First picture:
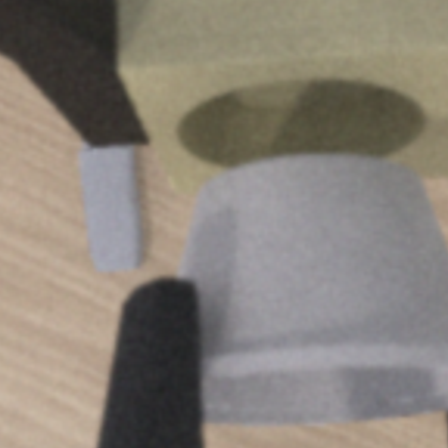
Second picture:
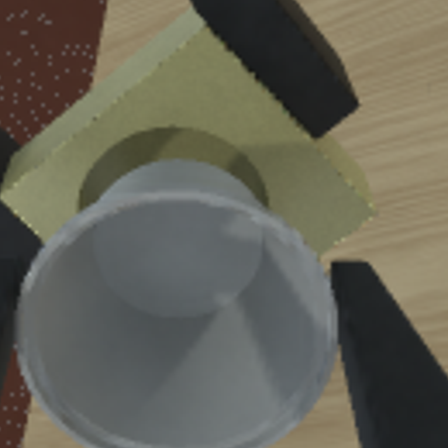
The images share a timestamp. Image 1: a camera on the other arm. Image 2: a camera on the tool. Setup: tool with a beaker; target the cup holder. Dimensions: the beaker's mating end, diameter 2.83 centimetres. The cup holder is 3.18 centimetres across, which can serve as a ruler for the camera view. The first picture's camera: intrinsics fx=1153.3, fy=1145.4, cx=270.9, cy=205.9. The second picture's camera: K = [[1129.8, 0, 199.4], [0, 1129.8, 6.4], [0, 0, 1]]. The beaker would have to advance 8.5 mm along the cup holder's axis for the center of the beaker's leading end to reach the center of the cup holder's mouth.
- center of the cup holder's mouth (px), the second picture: (173, 215)
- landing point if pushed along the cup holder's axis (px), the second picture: (178, 215)
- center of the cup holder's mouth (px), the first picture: (301, 131)
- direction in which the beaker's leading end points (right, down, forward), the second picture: [-0.01, -0.30, 0.95]
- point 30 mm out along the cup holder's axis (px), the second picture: (170, 318)
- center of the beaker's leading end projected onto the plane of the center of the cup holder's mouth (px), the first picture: (306, 132)
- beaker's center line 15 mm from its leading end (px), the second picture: (177, 293)
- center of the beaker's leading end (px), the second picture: (178, 241)
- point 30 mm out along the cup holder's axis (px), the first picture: (314, 362)
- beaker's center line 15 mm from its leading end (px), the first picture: (317, 310)

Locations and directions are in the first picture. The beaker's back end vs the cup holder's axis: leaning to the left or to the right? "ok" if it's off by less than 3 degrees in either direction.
ok
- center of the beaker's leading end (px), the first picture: (310, 194)
